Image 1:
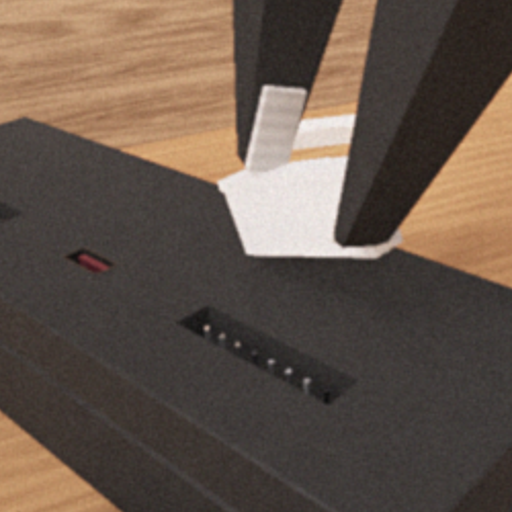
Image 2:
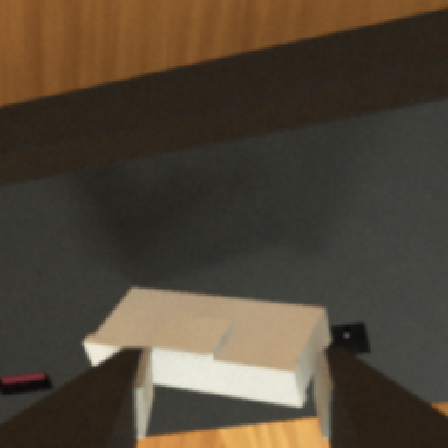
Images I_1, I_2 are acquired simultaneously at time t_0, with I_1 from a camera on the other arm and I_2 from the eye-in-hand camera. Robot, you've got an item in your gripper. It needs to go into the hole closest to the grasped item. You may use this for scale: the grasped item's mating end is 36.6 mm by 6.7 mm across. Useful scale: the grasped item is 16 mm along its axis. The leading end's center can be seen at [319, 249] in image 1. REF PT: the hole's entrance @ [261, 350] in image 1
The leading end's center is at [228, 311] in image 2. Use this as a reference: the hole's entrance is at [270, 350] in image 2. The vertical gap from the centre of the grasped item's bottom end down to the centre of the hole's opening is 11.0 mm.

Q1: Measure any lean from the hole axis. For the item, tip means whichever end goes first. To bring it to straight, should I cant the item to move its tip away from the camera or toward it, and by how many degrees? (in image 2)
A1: Tip away from the camera, 8°
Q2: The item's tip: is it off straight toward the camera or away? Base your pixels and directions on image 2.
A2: Toward, by 8°.
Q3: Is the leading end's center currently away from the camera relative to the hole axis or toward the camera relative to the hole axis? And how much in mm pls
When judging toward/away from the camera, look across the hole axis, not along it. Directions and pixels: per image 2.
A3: toward, 15.8 mm
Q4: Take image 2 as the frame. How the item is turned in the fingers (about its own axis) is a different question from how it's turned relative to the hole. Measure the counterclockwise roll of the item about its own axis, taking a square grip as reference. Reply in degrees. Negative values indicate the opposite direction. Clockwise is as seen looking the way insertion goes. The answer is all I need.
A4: 14
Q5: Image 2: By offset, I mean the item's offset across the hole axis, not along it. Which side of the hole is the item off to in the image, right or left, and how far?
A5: Left, 8.7 mm
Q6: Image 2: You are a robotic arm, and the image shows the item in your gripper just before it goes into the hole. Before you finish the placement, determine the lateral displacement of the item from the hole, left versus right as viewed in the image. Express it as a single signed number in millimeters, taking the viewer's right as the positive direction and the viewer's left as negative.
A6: -8.7 mm
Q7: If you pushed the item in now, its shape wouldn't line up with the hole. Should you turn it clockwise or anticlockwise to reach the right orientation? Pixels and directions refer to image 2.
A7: Turn it anticlockwise.
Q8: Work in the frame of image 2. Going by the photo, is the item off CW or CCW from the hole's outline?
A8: It's off 3° CW.
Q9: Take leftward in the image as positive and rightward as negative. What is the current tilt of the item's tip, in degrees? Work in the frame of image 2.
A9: -17°
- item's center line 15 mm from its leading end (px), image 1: [293, 171]
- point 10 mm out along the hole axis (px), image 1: [256, 300]
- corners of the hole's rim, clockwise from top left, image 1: [175, 322], [207, 305], [359, 381], [328, 405]
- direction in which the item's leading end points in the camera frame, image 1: [0.30, 0.92, 0.25]
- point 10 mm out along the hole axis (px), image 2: [266, 385]
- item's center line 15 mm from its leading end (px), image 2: [189, 370]
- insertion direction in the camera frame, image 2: [0.10, -0.64, 0.76]
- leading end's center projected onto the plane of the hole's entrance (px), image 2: [236, 275]
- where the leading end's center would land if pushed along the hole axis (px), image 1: [322, 300]
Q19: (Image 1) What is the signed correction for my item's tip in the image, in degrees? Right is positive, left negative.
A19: -14°
